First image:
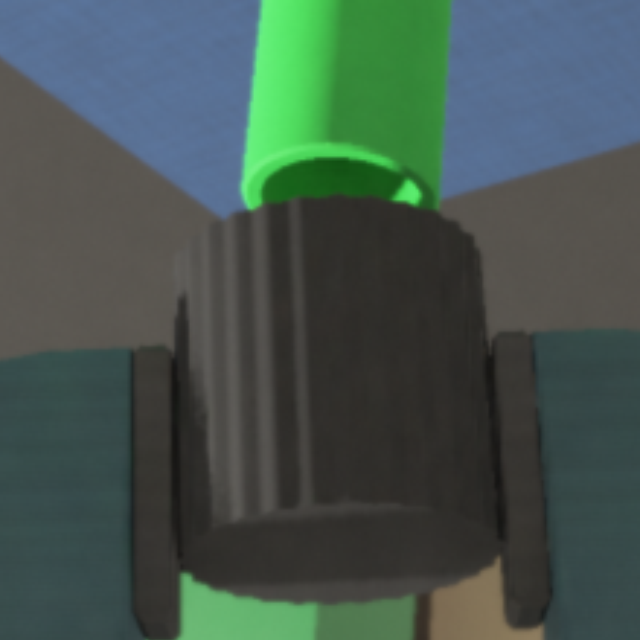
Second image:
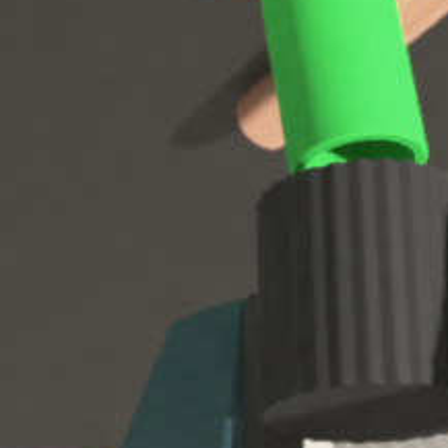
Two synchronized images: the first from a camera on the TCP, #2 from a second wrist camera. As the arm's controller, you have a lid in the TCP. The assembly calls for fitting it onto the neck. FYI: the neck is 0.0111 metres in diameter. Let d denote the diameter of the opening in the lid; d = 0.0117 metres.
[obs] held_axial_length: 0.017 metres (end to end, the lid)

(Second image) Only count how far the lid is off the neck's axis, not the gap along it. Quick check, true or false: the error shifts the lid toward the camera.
True
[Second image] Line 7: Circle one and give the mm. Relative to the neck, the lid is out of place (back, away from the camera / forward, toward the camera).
Forward, toward the camera, 1.0 mm
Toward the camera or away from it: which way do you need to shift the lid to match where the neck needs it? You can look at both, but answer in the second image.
Away
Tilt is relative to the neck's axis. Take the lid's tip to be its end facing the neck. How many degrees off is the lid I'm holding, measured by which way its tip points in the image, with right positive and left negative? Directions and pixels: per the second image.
7°
